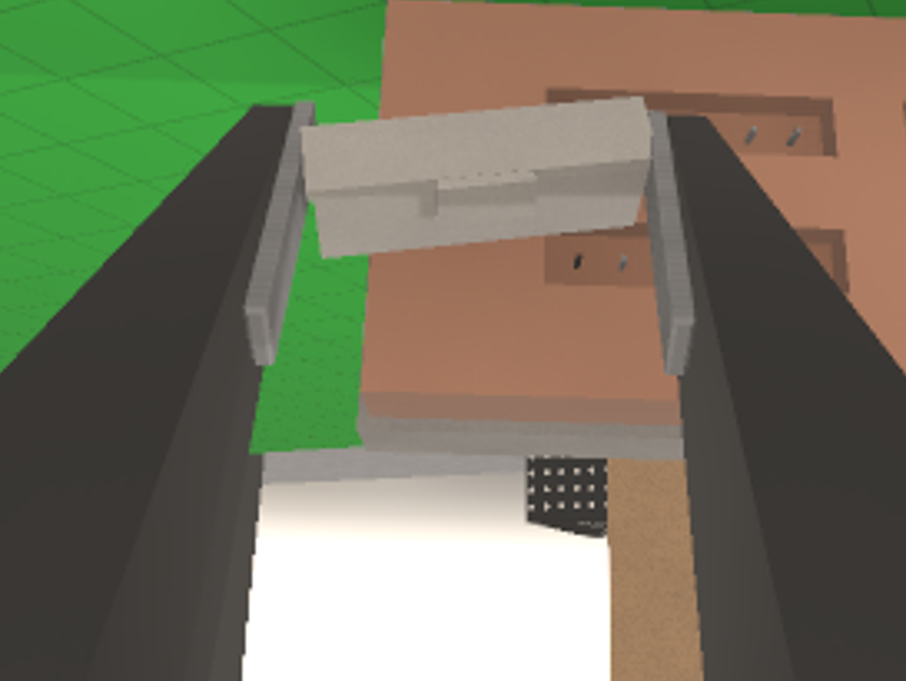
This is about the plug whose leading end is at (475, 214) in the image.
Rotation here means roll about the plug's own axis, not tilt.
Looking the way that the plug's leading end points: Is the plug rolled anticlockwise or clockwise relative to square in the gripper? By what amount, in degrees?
Anticlockwise, 10 degrees
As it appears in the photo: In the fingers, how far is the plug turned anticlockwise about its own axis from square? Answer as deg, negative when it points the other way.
+10
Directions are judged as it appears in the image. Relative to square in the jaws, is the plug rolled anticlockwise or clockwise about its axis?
Anticlockwise
